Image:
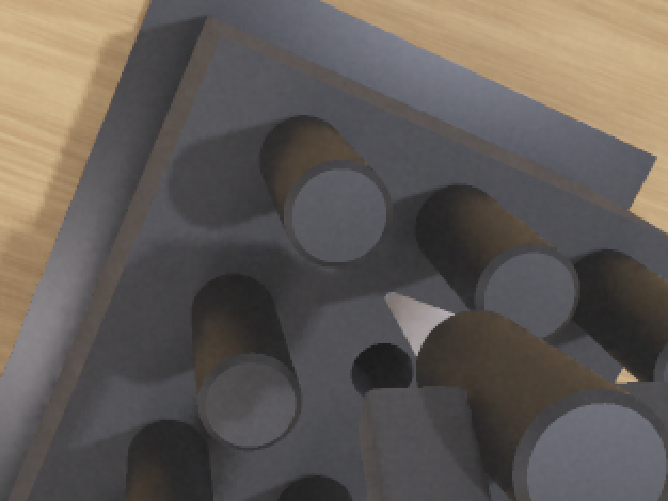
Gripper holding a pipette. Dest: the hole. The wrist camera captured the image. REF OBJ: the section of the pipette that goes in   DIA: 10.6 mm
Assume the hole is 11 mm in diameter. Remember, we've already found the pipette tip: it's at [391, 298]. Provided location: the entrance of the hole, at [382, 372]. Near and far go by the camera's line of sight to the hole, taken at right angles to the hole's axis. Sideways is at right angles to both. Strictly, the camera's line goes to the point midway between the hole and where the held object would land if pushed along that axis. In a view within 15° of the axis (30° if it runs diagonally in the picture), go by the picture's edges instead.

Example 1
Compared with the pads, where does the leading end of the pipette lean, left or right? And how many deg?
0°
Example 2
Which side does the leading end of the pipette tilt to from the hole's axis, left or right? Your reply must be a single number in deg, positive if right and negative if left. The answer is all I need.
-4
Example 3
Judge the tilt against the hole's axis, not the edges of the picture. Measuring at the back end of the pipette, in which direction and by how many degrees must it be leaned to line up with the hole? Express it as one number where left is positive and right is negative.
+4°
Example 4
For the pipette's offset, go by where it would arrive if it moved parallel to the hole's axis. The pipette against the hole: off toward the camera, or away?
toward the camera
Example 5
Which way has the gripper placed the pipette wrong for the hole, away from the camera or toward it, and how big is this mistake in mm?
Toward the camera, 14.2 mm.
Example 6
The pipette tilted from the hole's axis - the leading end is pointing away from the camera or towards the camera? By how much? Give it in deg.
Away, 6°
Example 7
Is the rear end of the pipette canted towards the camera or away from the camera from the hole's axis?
Towards
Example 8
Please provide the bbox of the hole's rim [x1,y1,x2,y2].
[351, 343, 413, 402]
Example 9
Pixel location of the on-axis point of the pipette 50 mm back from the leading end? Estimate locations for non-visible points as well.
[468, 363]
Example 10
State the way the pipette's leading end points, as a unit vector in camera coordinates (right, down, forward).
[-0.07, -0.22, 0.97]
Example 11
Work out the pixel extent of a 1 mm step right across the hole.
5.8
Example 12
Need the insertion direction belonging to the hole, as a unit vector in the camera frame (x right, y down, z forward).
[-0.07, -0.34, 0.94]
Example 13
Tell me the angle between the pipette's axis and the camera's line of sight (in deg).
14°
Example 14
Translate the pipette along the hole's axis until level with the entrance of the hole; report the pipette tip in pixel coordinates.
[382, 284]
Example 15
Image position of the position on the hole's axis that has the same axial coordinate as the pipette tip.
[390, 389]
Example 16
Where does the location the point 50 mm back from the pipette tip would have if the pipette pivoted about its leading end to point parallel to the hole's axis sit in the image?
[464, 412]
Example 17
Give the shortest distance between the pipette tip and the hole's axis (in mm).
16.0 mm
